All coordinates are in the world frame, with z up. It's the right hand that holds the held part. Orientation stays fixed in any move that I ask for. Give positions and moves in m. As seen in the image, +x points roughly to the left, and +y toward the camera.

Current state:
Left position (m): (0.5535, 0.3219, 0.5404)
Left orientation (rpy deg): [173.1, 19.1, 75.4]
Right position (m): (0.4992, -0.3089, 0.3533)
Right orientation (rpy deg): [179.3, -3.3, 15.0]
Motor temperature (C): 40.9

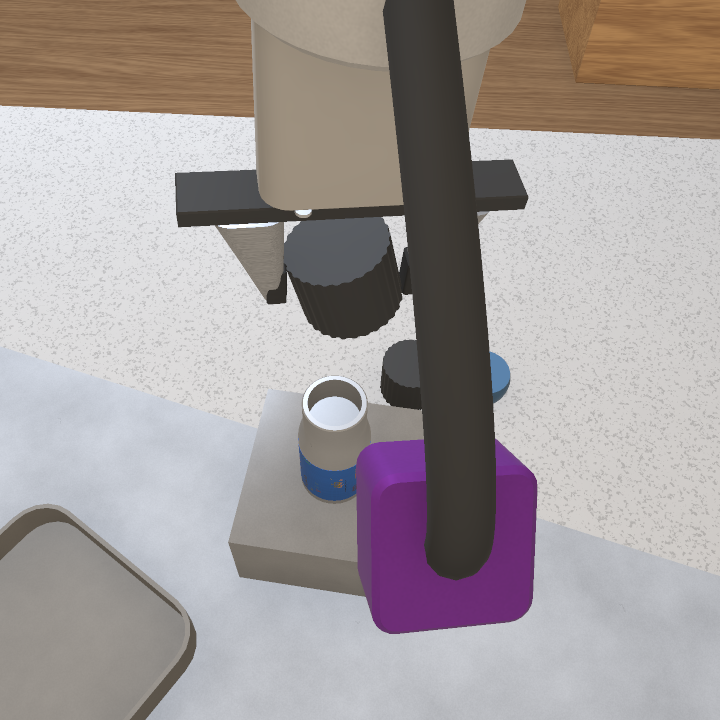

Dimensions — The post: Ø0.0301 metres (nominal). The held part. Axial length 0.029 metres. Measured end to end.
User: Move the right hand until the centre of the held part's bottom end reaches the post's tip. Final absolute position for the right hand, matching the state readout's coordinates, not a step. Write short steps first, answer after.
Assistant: Now at (0.4992, -0.3089, 0.3533)
Move by (0.0063, 0.0011, -0.0728)
x: 0.4992 + 0.0063 = 0.5055
y: -0.3089 + 0.0011 = -0.3078
z: 0.3533 - 0.0728 = 0.2805
So: (0.5055, -0.3078, 0.2805)
